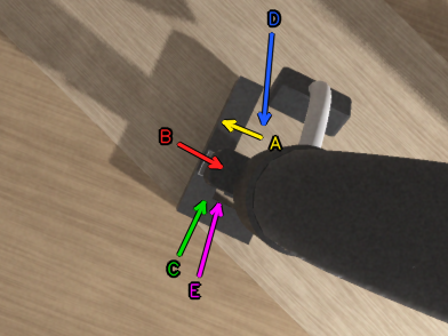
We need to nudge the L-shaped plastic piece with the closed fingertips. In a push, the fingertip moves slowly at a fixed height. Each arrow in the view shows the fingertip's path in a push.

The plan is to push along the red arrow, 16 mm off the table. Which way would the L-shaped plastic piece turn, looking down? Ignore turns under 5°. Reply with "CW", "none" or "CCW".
none
